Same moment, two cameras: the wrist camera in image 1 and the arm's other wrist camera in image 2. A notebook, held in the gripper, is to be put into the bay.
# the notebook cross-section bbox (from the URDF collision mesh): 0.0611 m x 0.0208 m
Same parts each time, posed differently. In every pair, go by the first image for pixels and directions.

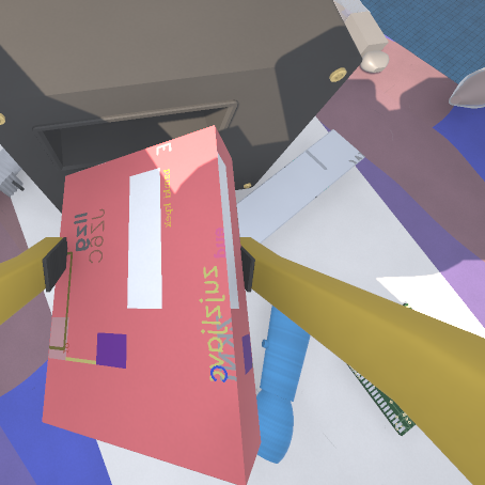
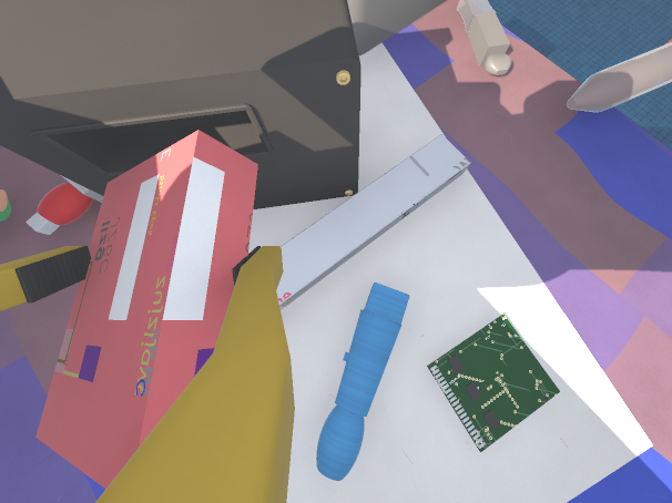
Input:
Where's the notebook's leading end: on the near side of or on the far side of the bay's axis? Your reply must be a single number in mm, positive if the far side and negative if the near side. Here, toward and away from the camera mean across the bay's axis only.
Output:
4.3
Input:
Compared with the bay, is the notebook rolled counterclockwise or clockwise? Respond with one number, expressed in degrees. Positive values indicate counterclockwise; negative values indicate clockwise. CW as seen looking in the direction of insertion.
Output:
31
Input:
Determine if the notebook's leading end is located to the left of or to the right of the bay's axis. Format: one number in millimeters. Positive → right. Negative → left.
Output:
0.2
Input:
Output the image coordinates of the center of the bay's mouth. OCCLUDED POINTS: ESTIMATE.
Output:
[138, 141]

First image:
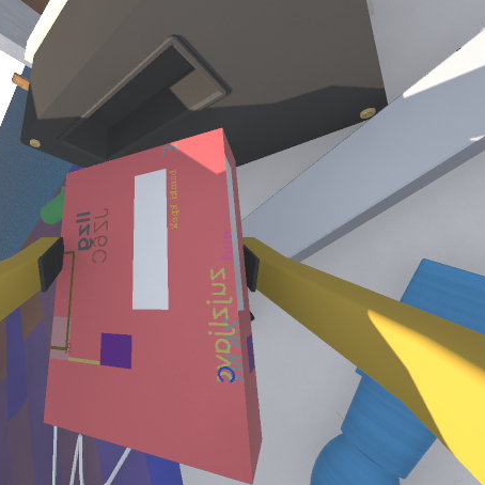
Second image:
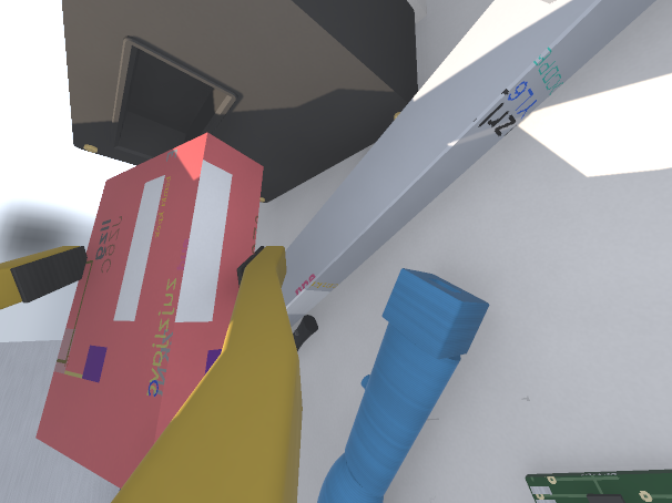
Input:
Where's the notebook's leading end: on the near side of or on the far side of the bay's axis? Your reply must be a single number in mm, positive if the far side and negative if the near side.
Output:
3.1
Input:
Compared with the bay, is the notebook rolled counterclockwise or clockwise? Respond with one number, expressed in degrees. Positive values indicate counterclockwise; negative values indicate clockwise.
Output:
-18
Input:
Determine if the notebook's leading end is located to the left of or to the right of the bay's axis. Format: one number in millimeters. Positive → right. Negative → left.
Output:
7.2
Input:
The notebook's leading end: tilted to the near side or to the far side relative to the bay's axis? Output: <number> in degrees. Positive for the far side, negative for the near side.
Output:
1
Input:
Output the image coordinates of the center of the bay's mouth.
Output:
[129, 121]

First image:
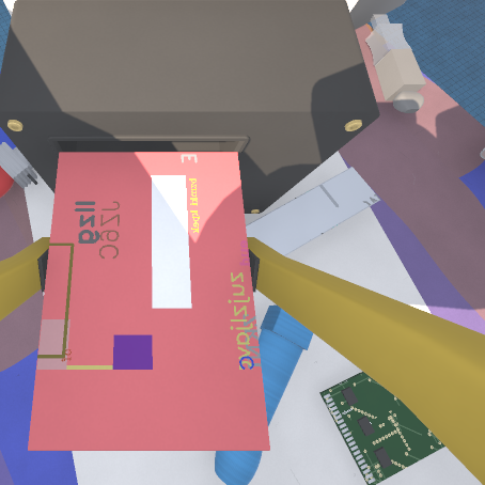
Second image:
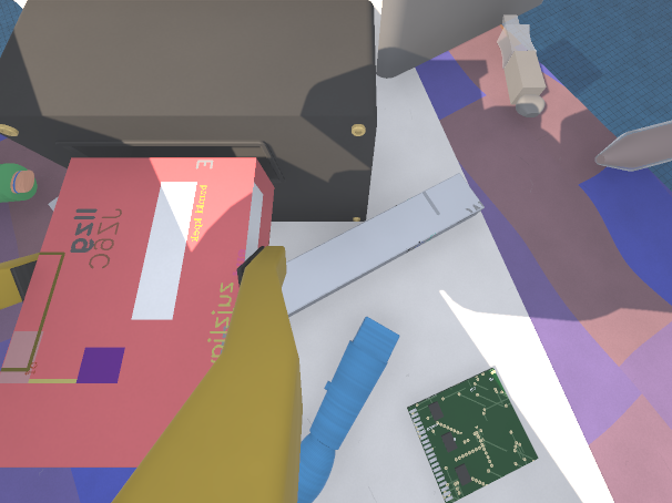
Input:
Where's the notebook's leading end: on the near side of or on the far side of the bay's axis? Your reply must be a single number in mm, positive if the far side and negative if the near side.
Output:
0.0
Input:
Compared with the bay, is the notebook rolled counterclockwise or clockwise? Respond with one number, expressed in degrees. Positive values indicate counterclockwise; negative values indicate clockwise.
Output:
0
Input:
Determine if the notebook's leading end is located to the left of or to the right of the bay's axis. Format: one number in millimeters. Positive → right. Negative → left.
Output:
0.0
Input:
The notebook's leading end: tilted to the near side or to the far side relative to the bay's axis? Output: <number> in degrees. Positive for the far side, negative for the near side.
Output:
0
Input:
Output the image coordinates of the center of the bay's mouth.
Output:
[148, 160]

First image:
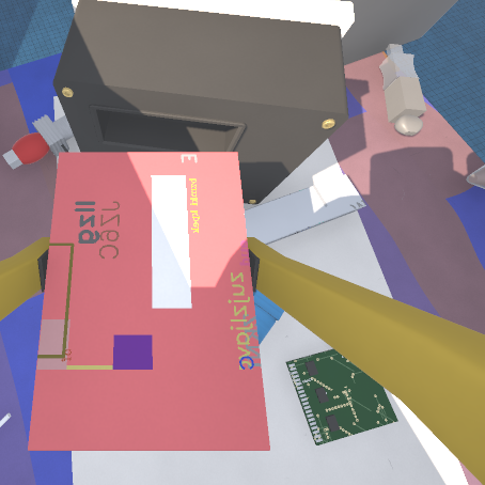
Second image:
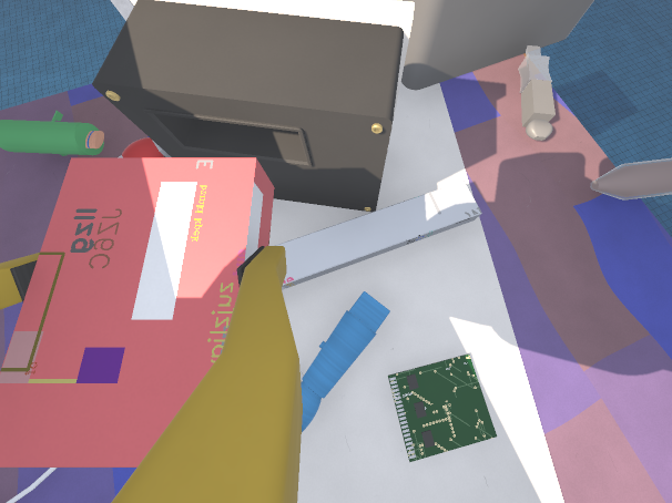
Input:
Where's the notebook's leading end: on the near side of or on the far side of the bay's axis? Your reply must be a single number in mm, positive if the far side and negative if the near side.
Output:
-17.8
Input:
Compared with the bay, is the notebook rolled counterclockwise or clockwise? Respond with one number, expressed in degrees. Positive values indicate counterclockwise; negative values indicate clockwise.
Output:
0
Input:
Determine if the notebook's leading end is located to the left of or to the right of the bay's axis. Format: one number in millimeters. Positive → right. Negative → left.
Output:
-4.8
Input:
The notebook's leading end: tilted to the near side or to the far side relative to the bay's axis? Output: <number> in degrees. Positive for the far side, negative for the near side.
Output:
0
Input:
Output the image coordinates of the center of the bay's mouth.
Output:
[164, 136]

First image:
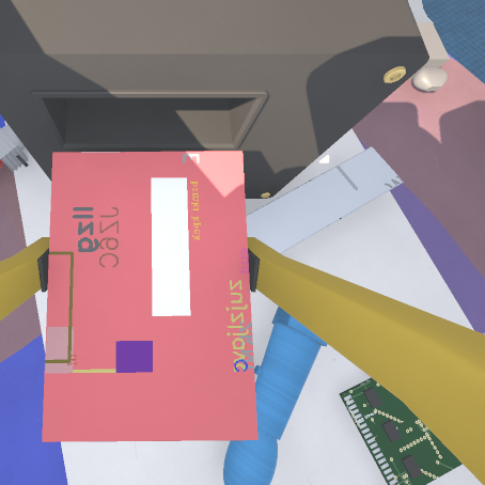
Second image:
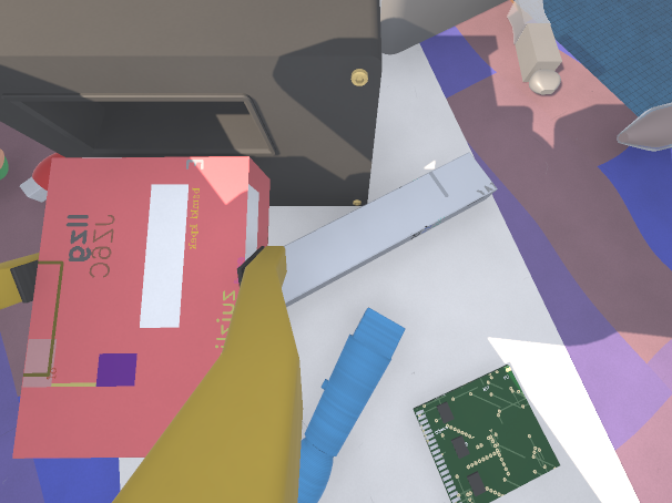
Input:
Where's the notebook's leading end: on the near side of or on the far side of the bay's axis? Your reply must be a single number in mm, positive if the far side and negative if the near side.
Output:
10.1
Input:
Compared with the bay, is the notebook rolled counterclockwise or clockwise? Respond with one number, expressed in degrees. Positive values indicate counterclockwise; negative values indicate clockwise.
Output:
0
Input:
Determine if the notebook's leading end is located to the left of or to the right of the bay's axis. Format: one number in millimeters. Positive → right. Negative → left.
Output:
-0.5
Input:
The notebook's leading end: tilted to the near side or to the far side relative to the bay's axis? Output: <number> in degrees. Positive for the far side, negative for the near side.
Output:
-9
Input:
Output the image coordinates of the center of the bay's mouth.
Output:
[148, 126]

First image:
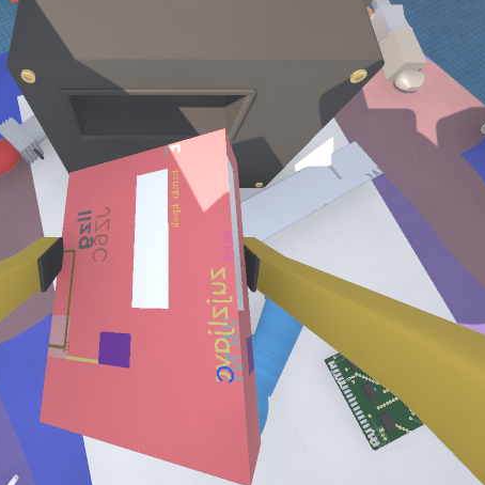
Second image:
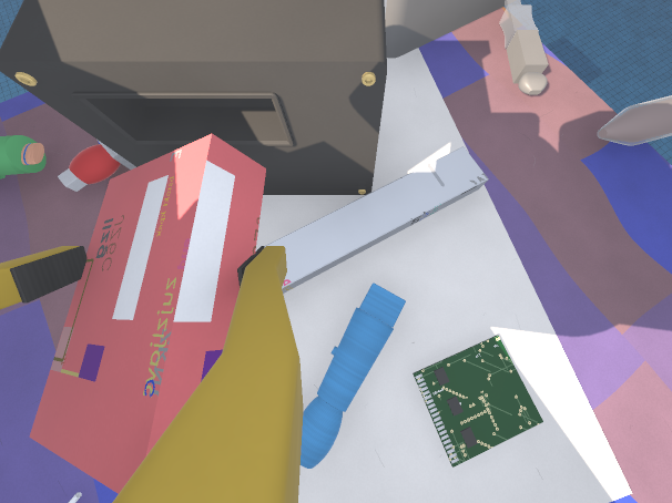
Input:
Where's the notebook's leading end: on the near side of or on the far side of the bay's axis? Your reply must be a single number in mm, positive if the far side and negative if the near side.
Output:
2.9
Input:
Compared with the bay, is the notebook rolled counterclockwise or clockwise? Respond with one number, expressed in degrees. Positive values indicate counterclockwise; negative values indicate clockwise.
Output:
28
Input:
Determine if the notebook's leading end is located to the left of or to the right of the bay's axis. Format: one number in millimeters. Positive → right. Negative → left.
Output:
-3.0
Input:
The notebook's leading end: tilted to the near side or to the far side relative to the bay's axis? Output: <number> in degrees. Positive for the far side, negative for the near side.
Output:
0
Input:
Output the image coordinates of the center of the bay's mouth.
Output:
[156, 119]
